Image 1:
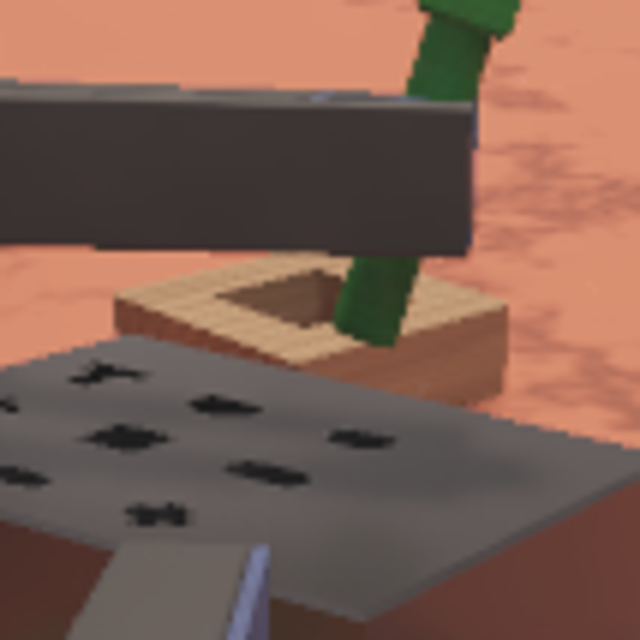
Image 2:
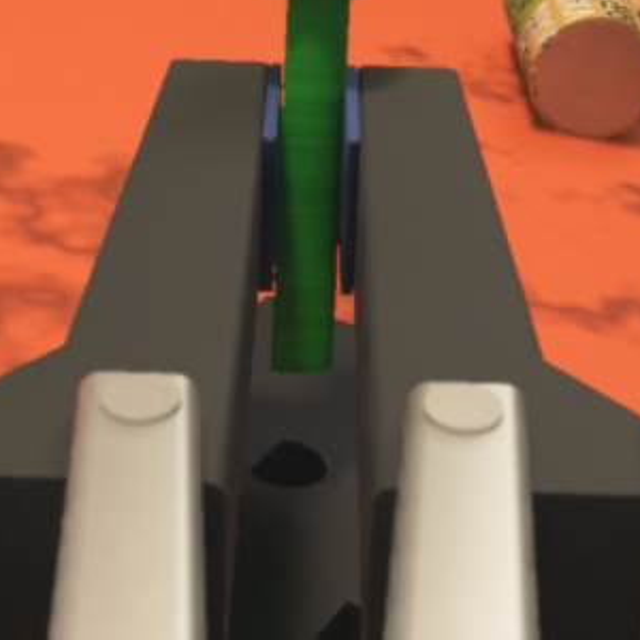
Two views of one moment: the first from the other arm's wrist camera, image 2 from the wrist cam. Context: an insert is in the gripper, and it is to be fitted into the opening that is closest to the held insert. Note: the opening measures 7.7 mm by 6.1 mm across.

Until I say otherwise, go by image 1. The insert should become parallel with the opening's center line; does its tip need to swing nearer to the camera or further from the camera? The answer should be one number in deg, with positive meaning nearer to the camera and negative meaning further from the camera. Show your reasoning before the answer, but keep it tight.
If it were straight, the insert would be seen about 76° from end-on
It's seen about 79° from end-on
Its back end leans 79 - 76 = 3° further from the camera, so its tip points nearer to the camera
Answer: -3
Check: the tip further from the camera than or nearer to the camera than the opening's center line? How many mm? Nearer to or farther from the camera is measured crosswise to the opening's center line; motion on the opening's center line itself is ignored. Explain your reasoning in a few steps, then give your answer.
Image 1: tip at [362, 336], opening at [362, 437]
Image 2: tip at [293, 362], opening at [286, 462]
Let g be the gap along the axis, d the offset away from image 1's camera, and s the offset to the right in image 1
s ≈ -0.6 mm
In image 1 it looks 10.9 mm out along the axis: 0.96 g + 0.28 d = 10.9
In image 2 it looks -0.5 mm across the axis (right is positive): -0.99 d - 0.11 s = -0.5
Solving: g = 11.2 mm, d = 0.6 mm
Answer: further, 0.6 mm
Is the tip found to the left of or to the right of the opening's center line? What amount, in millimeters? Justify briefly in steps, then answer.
Tip at [362, 336], opening at [362, 437]
Gap along the axis ≈ 11.2 mm
Pushed straight in, it lands at [357, 436]
Its miss has a component of 5.1 px to the left
Scale that way ≈ 9.13 px/mm
Offset = 5.1 / 9.13 = 0.6 mm
Answer: left, 0.6 mm
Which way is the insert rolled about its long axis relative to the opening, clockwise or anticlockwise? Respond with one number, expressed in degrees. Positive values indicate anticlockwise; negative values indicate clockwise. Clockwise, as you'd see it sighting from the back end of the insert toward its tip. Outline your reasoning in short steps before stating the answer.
Across its tip, its midline runs from [330, 325] to [394, 346]
Matched to the opening, that would run from [335, 324] to [390, 348]
So it's rolled about 28° anticlockwise
Answer: 28
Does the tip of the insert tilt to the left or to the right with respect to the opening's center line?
left
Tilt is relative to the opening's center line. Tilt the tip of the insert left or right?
Right
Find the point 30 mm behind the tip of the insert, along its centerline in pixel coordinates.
[449, 65]
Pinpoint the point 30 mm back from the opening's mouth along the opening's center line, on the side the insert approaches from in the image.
[377, 163]
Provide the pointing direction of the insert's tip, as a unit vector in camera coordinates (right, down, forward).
[-0.32, 0.91, 0.27]
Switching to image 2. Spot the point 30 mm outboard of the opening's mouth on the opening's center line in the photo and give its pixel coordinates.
[320, 175]
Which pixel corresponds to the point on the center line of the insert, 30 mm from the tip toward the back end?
[308, 40]
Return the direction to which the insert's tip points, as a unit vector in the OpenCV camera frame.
[-0.05, 1.00, 0.09]
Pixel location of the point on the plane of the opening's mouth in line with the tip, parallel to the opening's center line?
[281, 466]
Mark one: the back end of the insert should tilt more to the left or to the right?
right
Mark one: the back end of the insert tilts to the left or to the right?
left
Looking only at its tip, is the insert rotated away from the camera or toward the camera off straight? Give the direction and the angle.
Toward the camera, 14°
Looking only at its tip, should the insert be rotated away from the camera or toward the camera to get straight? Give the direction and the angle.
Away from the camera, 14°
